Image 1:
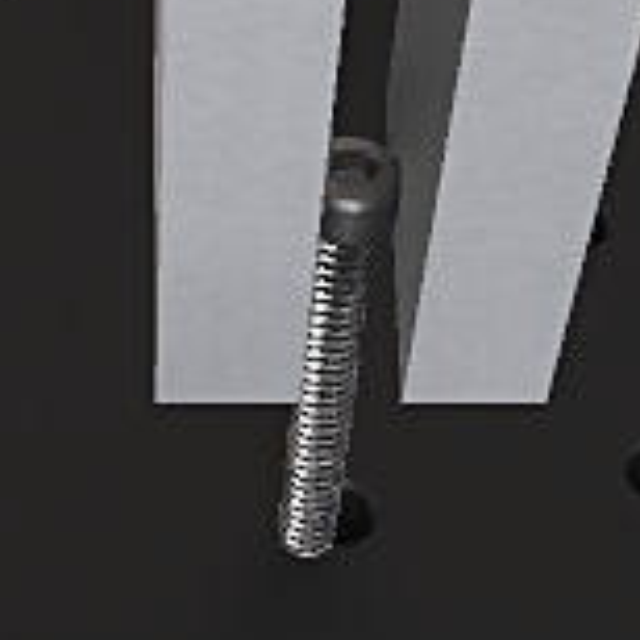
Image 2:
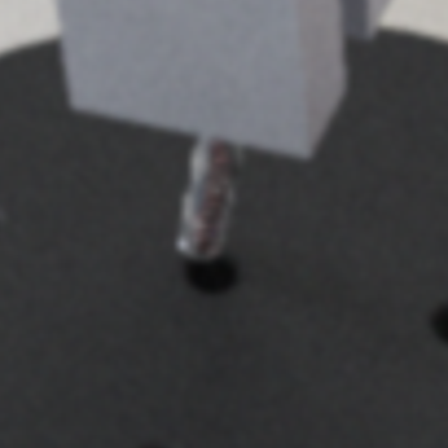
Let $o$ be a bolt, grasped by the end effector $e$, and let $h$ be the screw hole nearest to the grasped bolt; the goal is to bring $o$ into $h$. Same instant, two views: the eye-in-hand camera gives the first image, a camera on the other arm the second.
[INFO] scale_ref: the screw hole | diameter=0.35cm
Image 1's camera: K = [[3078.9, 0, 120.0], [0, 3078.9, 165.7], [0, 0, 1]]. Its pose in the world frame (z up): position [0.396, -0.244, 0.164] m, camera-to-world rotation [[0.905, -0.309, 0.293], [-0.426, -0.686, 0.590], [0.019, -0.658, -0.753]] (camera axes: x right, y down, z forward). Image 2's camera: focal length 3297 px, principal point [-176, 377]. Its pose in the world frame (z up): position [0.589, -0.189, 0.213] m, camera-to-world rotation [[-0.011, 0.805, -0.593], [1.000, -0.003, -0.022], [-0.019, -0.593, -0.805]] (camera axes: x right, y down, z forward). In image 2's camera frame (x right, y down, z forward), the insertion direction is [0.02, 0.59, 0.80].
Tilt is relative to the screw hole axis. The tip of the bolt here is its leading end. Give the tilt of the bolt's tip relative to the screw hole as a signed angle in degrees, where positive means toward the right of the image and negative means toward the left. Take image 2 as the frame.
-3°

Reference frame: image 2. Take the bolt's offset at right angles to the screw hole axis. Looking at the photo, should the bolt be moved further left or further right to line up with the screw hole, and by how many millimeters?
Further right, 1.1 mm

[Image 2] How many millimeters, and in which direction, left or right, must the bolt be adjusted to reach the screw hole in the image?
1.1 mm, right

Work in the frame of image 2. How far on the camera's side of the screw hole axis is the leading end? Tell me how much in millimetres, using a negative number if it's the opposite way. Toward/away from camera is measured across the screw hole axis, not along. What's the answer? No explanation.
-2.2
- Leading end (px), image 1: [306, 536]
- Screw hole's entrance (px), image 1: [339, 511]
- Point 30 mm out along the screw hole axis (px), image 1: [388, 122]
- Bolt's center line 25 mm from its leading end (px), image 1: [347, 199]
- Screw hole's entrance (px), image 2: [213, 271]
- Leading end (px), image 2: [200, 243]
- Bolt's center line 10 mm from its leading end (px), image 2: [217, 154]
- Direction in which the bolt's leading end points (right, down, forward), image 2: [-0.02, 0.57, 0.82]
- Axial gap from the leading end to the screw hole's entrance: 0.2 mm
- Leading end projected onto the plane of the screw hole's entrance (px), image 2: [200, 245]
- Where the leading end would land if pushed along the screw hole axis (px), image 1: [306, 538]

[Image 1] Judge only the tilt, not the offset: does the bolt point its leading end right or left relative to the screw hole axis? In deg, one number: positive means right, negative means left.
0

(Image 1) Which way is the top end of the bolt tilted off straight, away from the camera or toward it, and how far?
Away from the camera, 3 degrees
